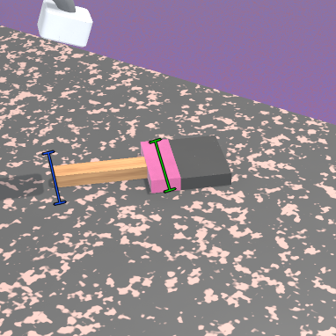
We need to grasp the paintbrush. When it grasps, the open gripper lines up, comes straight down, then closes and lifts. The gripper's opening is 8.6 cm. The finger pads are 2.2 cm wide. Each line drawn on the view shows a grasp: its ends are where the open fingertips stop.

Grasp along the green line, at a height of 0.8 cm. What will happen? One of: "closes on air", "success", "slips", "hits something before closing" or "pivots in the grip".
success
